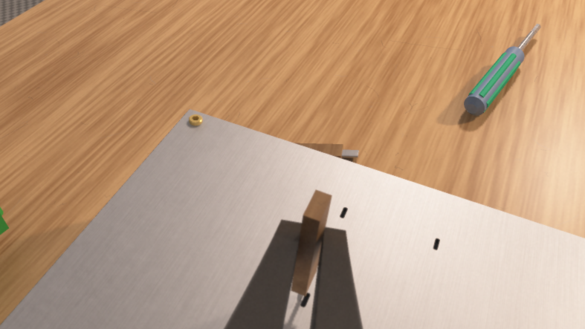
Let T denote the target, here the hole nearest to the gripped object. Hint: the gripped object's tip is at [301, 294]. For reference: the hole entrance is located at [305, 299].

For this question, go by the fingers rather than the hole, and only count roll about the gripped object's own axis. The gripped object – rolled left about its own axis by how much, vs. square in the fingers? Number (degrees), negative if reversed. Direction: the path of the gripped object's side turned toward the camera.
+13
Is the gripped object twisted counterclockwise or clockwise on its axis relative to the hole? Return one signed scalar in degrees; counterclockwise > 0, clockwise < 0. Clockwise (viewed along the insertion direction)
0
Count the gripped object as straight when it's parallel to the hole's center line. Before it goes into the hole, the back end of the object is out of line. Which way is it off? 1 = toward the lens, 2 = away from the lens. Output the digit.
1
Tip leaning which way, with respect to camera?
Away from the camera.
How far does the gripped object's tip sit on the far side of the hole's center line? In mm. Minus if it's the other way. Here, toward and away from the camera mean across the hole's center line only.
0
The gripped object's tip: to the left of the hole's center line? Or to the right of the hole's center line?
left
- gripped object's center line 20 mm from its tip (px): [308, 254]
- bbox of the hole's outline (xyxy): [300, 292, 310, 307]
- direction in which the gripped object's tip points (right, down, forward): [-0.15, 0.68, 0.72]
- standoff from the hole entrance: 2 mm
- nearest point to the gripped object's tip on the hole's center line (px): [306, 296]
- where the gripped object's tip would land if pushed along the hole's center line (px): [300, 298]
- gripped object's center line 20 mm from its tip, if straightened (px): [308, 250]
